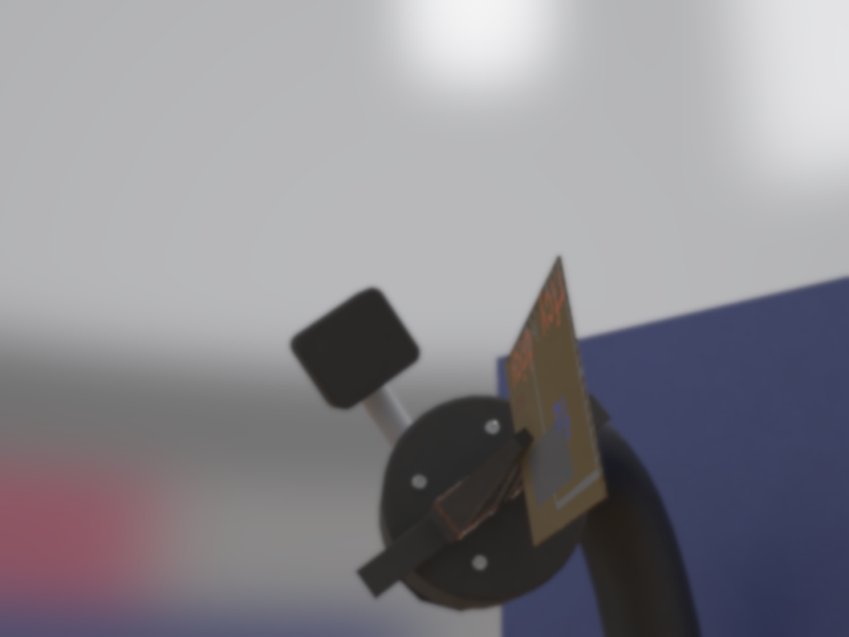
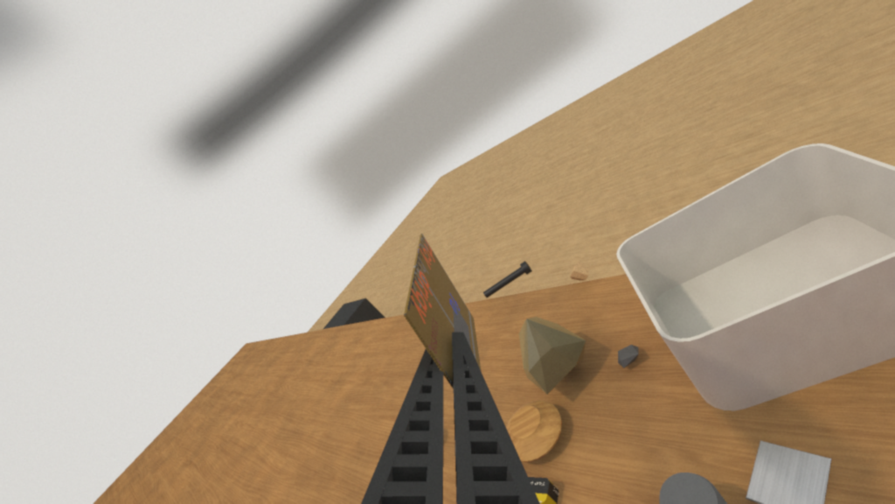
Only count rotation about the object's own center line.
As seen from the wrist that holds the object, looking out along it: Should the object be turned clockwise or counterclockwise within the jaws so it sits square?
Clockwise
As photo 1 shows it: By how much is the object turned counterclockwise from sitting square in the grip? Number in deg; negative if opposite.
-29
